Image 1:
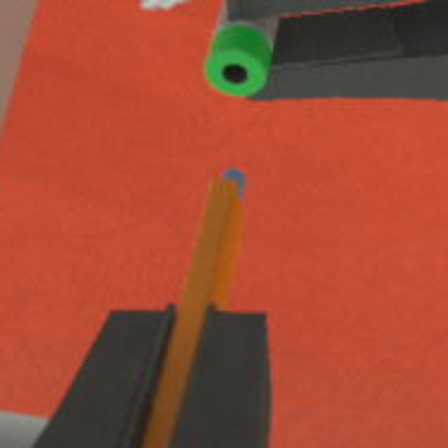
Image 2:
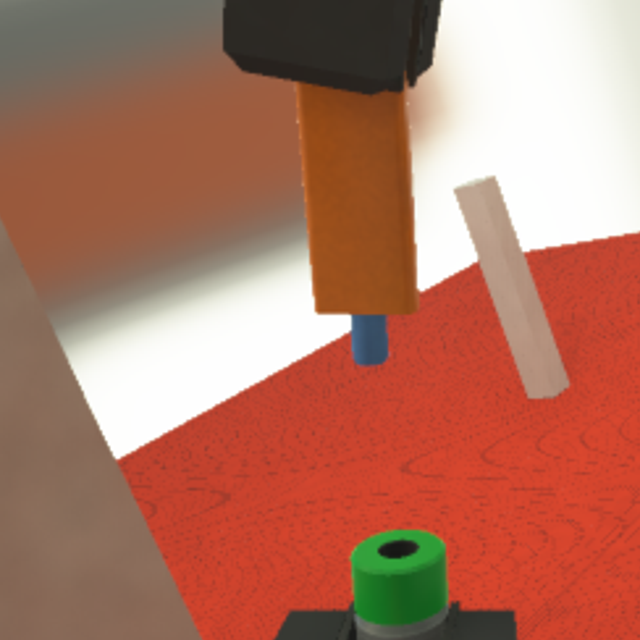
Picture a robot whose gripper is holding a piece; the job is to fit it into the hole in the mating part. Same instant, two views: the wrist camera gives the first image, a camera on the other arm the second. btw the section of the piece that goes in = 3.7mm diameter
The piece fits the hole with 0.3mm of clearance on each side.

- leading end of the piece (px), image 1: (234, 176)
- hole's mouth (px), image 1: (234, 74)
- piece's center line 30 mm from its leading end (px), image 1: (194, 343)
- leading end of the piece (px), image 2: (371, 361)
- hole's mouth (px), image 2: (398, 548)
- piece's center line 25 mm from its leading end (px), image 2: (354, 119)
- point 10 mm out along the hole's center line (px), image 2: (393, 466)
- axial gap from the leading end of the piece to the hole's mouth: 23.5 mm
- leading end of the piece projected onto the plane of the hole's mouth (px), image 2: (385, 565)
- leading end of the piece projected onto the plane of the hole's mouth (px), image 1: (257, 77)
